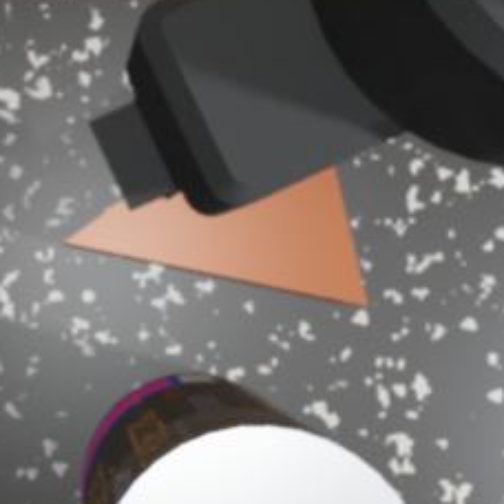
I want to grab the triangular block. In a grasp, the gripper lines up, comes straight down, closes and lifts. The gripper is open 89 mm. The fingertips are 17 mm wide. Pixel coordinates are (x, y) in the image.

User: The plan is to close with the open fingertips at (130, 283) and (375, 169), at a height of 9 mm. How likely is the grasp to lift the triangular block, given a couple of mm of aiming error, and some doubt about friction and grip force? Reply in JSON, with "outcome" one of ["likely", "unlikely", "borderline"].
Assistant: {"outcome": "borderline"}
